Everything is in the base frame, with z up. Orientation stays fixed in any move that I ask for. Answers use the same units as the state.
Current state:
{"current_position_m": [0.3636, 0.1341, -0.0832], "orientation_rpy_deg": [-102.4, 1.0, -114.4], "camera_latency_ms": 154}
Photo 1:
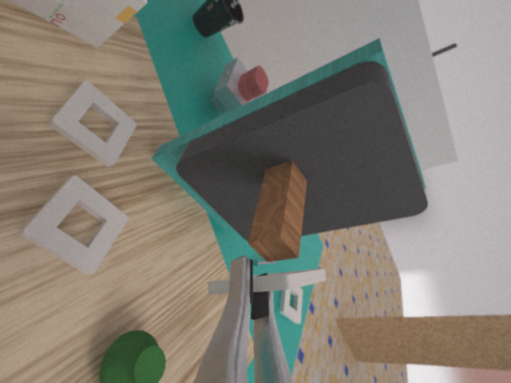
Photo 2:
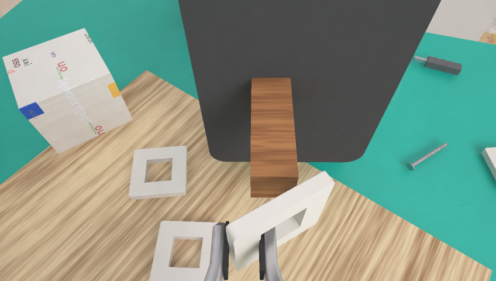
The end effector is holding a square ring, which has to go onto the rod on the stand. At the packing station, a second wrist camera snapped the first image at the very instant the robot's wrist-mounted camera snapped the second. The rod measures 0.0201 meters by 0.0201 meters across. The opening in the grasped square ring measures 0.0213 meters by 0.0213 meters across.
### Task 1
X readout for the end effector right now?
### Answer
0.3636 m
